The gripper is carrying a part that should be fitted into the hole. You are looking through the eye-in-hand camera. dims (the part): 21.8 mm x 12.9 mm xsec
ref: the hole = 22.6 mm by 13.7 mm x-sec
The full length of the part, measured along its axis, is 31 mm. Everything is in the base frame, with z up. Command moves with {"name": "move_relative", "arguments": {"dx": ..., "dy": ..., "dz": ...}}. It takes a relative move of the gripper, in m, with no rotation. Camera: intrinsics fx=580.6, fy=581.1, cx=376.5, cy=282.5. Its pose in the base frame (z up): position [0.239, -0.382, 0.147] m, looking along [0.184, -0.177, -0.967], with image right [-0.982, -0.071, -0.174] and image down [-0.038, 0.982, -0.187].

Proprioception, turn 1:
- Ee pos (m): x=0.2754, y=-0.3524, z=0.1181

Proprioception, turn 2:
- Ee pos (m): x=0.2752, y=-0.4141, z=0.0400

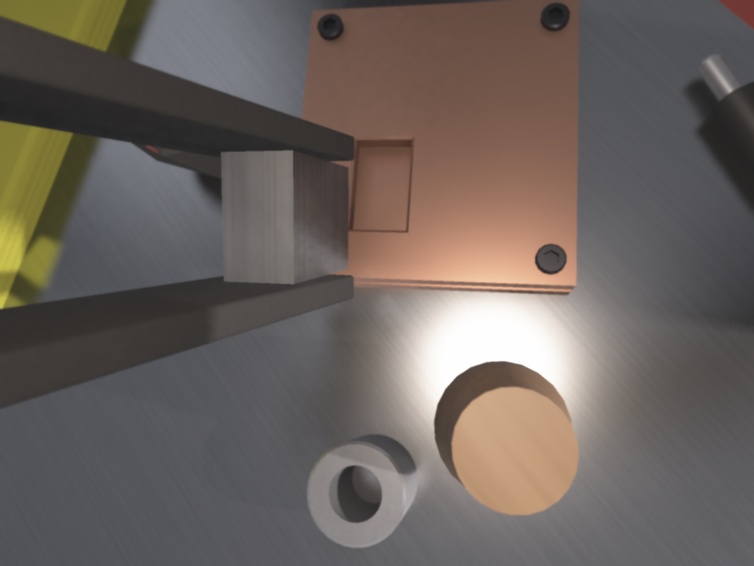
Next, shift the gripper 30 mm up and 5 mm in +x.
{"name": "move_relative", "arguments": {"dx": 0.0050, "dy": 0.0000, "dz": 0.0300}}
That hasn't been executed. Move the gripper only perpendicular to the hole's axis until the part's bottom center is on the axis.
{"name": "move_relative", "arguments": {"dx": -0.0105, "dy": -0.0122, "dz": 0.0000}}
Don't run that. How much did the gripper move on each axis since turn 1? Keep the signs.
x=-0.0002, y=-0.0617, z=-0.0781
